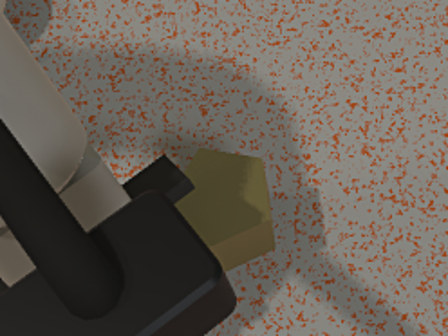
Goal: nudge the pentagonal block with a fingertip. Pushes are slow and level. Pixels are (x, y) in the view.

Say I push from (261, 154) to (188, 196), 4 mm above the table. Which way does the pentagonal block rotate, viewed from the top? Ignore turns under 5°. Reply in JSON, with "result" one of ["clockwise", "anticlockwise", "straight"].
{"result": "anticlockwise"}
